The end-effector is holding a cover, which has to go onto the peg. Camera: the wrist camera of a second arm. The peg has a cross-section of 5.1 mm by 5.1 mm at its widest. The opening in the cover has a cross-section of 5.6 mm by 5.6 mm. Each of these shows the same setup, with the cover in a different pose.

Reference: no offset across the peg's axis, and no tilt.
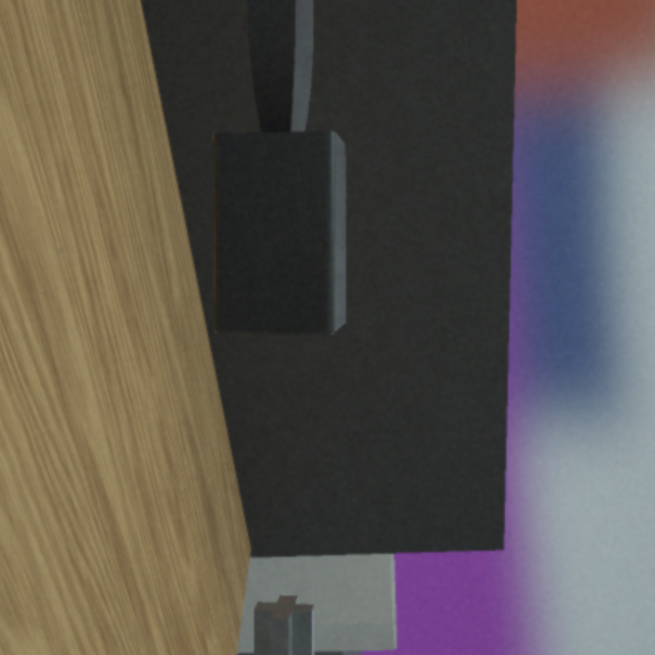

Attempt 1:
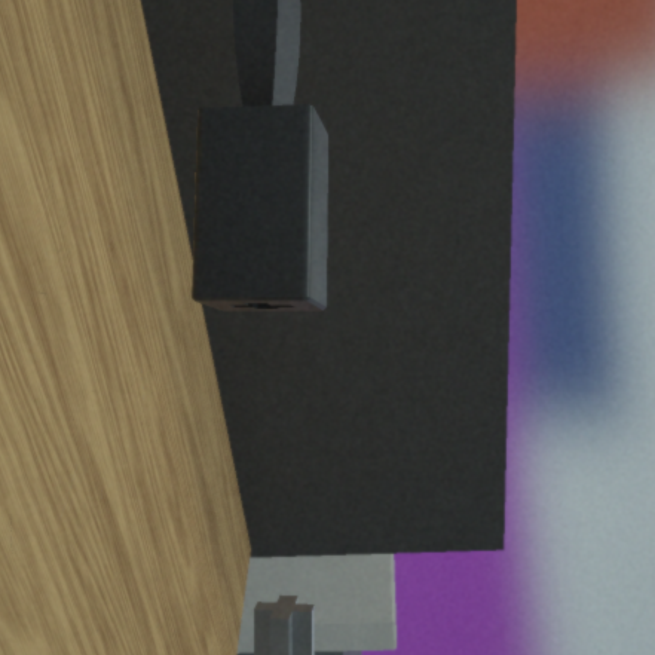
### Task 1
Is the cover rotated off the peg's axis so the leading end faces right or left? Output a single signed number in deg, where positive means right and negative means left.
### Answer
-1.3
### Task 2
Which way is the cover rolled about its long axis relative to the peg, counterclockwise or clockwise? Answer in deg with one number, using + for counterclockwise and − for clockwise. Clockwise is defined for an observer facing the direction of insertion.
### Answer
-1.6
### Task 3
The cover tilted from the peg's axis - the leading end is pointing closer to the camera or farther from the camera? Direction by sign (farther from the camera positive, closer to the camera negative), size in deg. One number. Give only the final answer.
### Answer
-8.9
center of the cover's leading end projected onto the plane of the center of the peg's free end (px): (263, 605)
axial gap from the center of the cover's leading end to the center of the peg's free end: 27 mm

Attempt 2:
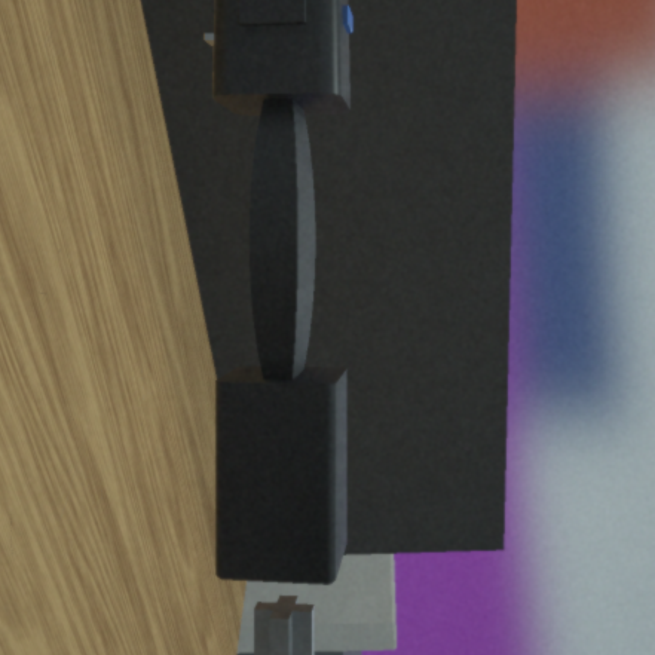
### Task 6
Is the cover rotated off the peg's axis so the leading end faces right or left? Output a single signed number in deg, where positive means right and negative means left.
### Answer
-0.2
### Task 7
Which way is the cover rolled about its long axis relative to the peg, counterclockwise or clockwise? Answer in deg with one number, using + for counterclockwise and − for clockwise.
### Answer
0.0
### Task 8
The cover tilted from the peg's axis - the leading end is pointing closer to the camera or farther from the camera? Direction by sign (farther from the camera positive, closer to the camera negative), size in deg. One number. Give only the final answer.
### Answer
0.0
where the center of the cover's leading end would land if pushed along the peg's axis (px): (284, 606)
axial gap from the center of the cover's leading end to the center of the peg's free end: 4 mm

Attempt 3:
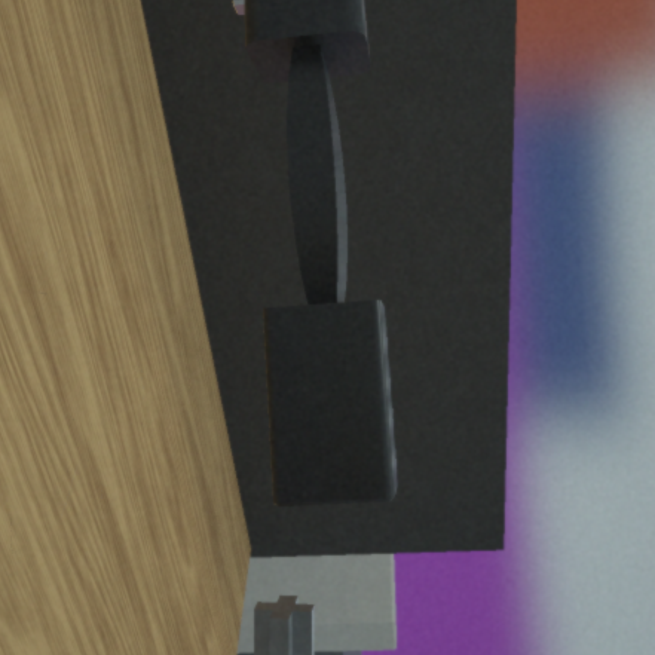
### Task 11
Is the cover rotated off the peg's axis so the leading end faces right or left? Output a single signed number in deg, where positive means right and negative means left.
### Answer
3.4
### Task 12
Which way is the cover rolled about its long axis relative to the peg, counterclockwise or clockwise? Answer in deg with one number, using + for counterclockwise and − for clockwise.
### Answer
0.8
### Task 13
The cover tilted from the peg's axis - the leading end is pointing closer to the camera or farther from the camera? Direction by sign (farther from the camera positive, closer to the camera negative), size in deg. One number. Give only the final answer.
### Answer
-8.7
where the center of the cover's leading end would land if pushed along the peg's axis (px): (339, 606)
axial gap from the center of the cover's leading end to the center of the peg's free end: 10 mm

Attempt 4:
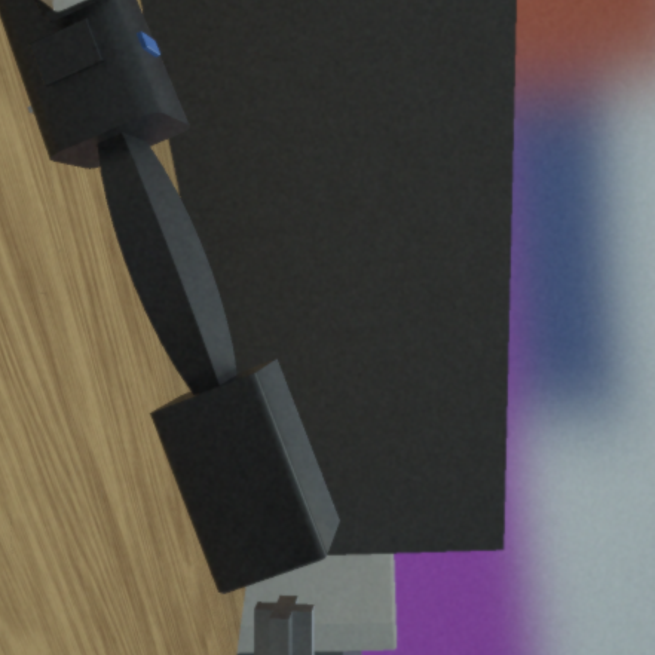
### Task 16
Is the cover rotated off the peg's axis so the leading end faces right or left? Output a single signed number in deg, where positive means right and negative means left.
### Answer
21.0
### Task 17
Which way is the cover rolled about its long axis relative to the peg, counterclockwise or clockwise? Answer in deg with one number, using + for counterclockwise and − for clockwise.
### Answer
-0.7
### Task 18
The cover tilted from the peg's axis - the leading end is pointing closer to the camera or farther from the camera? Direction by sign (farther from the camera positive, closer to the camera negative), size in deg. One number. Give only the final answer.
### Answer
-3.9
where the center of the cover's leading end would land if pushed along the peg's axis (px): (283, 600)
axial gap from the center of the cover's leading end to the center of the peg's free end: 4 mm

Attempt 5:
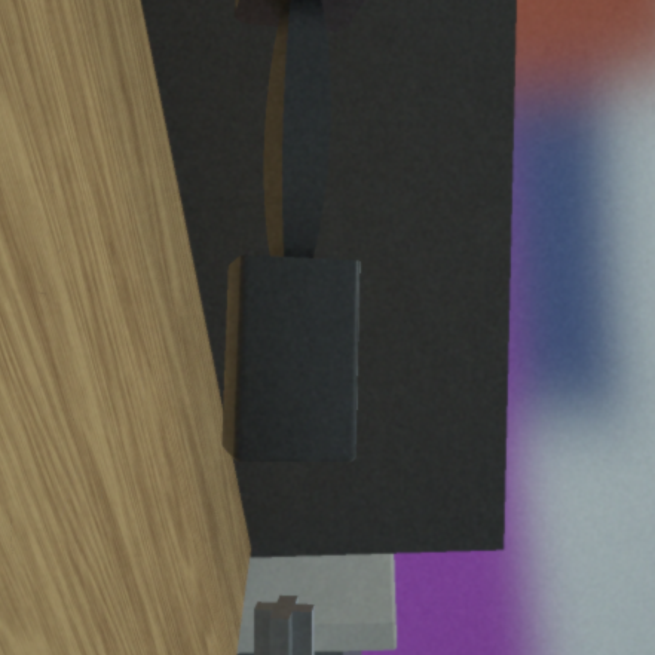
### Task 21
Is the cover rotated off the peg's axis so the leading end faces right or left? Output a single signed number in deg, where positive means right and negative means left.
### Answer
-1.9
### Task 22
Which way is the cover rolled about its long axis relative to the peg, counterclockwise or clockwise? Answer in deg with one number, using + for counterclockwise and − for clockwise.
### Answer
19.4
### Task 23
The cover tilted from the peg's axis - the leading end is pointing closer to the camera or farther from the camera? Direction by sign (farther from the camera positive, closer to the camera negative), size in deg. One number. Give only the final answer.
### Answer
-6.8
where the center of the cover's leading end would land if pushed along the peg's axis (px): (286, 613)
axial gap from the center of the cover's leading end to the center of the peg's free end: 14 mm

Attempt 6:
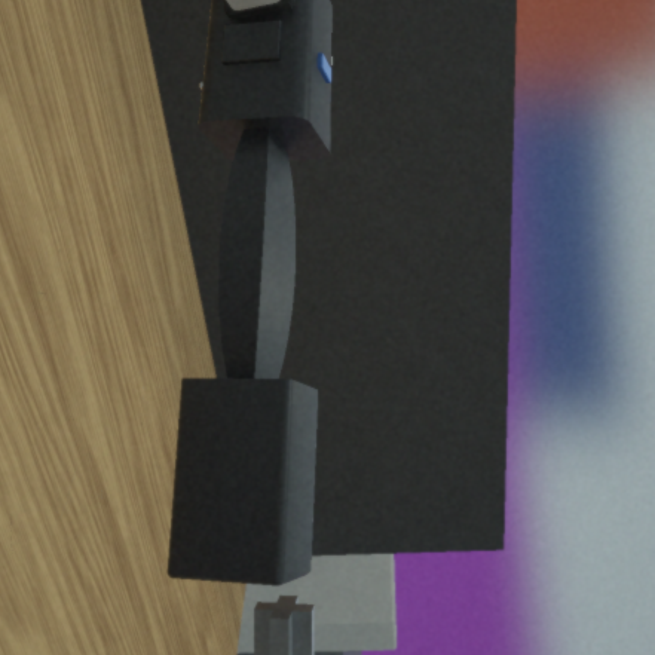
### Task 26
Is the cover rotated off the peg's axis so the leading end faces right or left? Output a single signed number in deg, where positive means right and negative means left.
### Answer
-3.3
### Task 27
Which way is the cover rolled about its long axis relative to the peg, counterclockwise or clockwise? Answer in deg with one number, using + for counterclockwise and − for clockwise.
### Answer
-6.8
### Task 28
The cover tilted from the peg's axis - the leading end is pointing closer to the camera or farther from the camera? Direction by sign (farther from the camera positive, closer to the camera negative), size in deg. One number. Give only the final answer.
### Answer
-13.9
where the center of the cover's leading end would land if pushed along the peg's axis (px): (241, 611)
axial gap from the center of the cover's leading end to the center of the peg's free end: 3 mm
